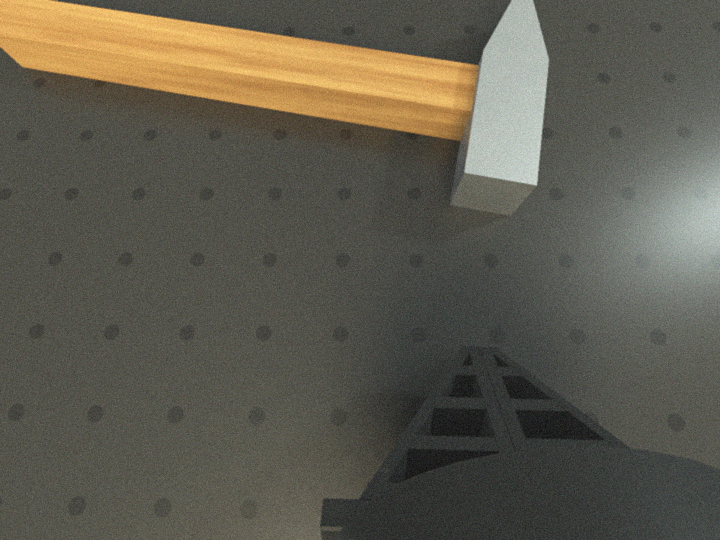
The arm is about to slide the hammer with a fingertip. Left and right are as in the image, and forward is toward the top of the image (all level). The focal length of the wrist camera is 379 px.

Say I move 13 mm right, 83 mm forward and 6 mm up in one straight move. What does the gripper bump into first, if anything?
The hammer

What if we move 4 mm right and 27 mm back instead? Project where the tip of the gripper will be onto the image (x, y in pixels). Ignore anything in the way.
(495, 454)
